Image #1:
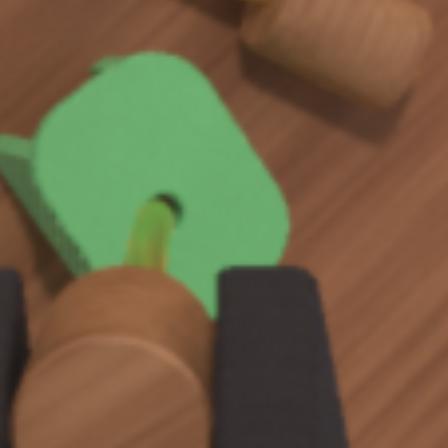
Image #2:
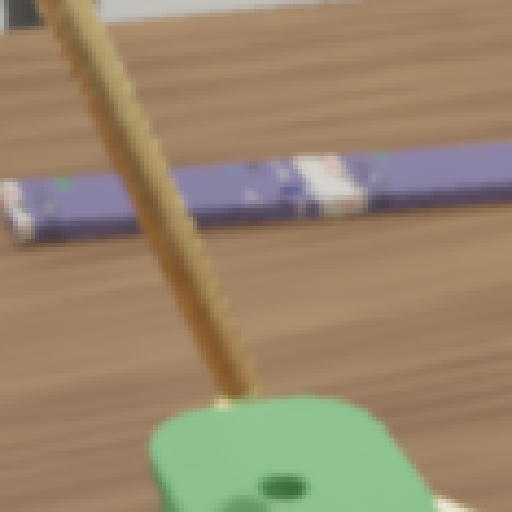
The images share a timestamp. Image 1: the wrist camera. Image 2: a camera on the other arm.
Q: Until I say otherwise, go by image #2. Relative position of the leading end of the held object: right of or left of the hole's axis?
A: Left

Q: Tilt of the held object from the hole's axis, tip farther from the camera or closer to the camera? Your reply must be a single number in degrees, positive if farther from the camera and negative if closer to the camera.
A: 1.1

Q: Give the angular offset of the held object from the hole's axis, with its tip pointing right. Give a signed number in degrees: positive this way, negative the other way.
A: 22.1

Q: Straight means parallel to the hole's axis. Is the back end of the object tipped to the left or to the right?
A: left

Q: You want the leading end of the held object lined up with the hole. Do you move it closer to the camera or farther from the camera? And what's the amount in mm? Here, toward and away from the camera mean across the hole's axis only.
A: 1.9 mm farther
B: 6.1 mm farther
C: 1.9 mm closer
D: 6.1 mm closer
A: C
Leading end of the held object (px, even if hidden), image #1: [154, 218]
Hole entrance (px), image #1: [164, 214]
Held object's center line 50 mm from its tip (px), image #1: [128, 349]
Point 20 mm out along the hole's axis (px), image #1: [222, 230]
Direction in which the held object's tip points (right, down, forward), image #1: [0.00, -0.33, 0.95]
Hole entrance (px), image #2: [283, 486]
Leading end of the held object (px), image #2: [242, 391]
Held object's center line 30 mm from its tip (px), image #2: [118, 118]
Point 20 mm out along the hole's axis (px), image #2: [287, 303]
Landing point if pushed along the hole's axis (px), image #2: [242, 476]
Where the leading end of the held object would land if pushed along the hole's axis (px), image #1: [129, 210]
